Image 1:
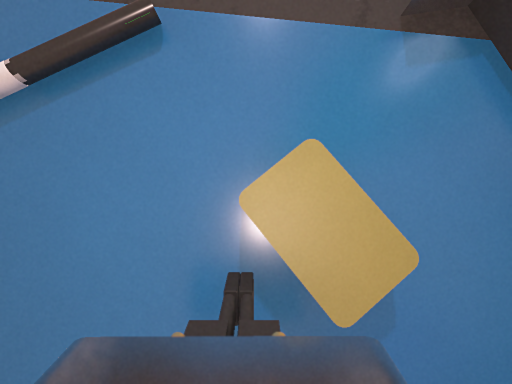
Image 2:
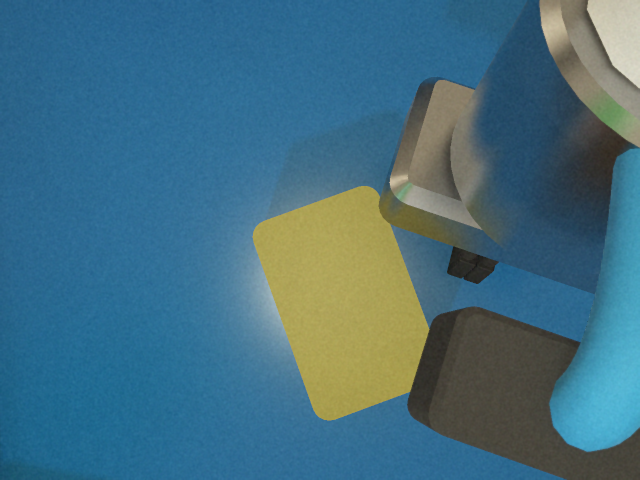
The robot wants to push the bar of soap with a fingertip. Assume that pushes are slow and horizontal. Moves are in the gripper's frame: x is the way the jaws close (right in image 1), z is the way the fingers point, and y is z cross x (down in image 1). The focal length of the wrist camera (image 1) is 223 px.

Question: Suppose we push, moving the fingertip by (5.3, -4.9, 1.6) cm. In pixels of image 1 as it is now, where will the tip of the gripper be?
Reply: (326, 201)

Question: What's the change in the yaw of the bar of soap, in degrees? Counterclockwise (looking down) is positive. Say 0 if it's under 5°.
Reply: -39
